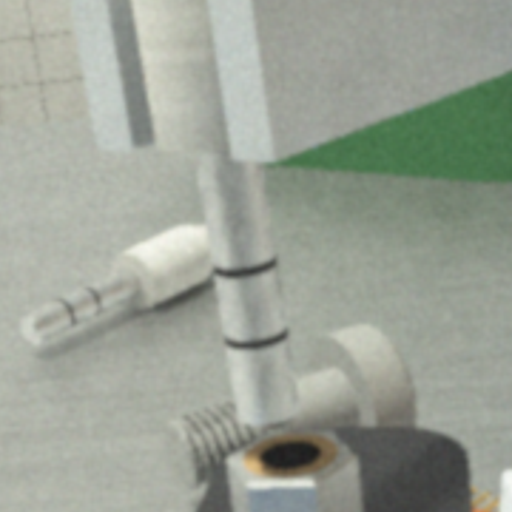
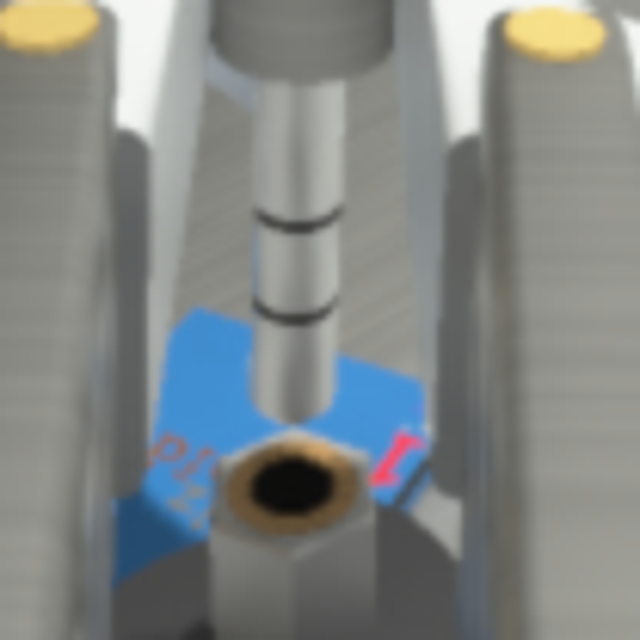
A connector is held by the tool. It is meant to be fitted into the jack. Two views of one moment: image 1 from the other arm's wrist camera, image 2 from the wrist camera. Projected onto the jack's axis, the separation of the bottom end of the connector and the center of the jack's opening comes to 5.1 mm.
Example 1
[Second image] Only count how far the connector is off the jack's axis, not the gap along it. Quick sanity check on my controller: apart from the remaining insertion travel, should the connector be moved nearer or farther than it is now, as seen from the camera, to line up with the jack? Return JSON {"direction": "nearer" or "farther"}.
{"direction": "nearer"}
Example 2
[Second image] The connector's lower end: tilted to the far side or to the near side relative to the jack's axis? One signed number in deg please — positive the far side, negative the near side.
0.8
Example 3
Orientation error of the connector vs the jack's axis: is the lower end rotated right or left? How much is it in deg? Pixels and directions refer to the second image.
Left, 3.0°
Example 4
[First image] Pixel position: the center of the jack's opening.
(290, 455)
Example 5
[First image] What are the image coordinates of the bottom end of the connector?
(270, 420)
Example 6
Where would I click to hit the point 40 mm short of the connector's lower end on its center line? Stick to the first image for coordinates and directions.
(208, 30)
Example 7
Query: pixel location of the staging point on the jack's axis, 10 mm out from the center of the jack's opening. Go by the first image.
(280, 367)
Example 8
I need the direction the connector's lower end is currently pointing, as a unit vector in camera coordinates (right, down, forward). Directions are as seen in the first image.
[0.14, 0.94, 0.32]
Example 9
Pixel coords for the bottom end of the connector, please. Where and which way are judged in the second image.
(291, 405)
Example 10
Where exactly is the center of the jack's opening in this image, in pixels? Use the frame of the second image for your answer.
(292, 486)
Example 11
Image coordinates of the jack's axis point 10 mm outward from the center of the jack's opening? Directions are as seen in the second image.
(289, 367)
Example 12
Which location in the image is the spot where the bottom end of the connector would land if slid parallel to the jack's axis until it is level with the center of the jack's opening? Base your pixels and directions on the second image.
(293, 463)
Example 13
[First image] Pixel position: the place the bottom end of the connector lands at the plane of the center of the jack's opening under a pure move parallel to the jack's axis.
(275, 464)
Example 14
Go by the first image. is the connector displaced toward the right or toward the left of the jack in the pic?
toward the left
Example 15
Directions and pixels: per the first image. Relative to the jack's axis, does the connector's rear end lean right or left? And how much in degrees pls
Left, 1.7°
